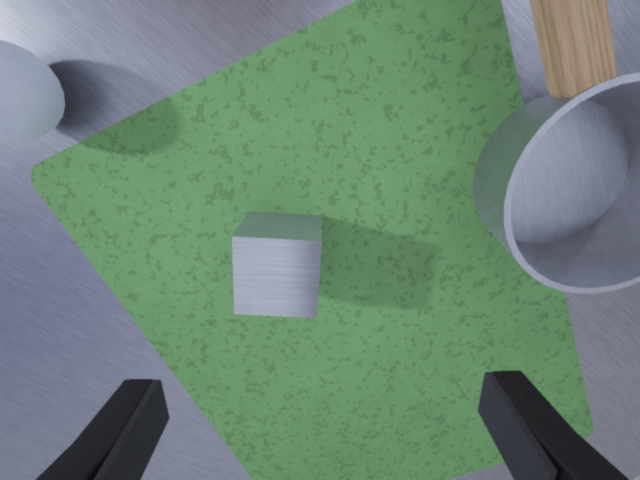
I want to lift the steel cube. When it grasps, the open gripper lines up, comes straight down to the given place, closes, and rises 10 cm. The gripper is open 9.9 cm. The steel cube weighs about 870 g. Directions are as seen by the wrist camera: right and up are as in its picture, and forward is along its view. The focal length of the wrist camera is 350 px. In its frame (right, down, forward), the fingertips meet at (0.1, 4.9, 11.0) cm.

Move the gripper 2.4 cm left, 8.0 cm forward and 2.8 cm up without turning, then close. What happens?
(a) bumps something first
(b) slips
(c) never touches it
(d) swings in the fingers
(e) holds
c

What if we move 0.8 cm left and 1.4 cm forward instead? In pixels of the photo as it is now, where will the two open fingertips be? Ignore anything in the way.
(162, 380) and (440, 373)

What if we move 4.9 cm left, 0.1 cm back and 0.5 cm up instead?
(8, 383) and (325, 375)

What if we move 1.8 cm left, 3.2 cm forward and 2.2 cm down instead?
(157, 417) and (400, 411)

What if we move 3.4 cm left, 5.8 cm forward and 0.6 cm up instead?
(149, 331) and (355, 326)

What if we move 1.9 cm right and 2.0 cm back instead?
(205, 432) and (587, 424)

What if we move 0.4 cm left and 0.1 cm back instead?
(153, 399) and (470, 392)

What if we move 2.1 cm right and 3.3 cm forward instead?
(252, 361) and (493, 356)

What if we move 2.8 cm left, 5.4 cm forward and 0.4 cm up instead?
(156, 338) and (366, 333)
